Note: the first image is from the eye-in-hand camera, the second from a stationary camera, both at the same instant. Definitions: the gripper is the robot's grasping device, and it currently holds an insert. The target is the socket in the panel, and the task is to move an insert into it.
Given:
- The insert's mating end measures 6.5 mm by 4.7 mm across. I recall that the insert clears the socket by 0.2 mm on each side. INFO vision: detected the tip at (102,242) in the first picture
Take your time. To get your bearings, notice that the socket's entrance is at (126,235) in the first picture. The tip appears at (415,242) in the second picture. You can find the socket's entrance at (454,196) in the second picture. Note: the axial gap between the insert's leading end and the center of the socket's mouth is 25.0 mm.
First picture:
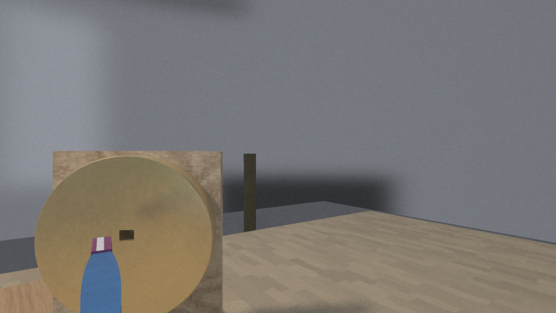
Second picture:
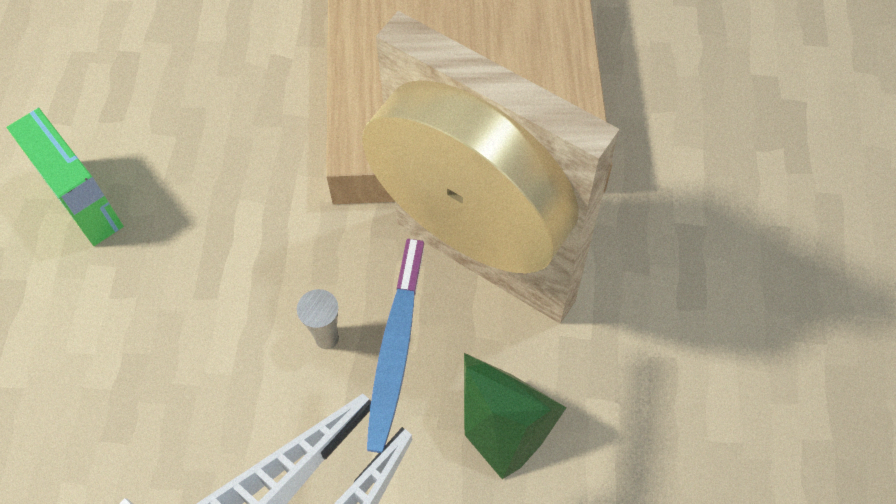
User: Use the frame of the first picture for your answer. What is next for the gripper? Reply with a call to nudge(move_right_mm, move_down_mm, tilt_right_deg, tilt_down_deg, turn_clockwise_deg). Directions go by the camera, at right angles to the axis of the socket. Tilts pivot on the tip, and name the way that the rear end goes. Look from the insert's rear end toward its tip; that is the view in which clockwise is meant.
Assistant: nudge(0.0, 3.8, -25, 0, 0)
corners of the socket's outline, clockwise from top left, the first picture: (119,230), (134,229), (134,240), (119,240)
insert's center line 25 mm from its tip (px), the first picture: (101,262)
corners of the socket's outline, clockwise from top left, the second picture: (446,187), (462,197), (462,204), (447,194)
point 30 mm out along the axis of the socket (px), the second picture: (408,257)
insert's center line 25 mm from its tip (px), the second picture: (403,306)
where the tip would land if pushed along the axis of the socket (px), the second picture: (454,190)
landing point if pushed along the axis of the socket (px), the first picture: (126,227)
